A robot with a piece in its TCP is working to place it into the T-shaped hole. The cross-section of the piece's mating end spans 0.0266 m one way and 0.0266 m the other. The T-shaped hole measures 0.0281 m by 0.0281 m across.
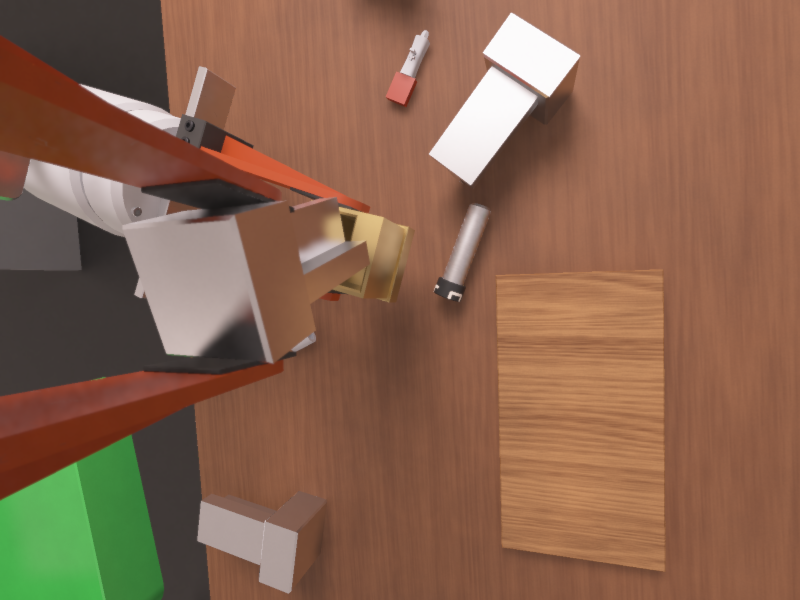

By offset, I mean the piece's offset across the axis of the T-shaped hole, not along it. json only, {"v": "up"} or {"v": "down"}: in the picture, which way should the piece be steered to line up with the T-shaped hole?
{"v": "down"}
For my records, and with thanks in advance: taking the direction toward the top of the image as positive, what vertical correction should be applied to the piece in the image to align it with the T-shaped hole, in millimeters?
-6.0 mm
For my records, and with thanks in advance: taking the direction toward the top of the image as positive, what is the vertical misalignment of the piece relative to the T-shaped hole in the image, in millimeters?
+6.0 mm
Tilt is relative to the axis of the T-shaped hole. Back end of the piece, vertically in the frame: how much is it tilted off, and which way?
22°, down
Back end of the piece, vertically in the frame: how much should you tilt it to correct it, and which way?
22°, up
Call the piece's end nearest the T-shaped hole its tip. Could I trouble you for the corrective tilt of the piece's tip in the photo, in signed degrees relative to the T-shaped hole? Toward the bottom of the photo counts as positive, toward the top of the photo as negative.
+22°
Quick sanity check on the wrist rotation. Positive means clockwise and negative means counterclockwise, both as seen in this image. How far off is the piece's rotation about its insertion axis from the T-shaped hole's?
-16°
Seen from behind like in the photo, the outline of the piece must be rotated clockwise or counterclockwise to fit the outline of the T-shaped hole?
clockwise
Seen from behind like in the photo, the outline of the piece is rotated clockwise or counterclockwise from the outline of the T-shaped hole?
counterclockwise
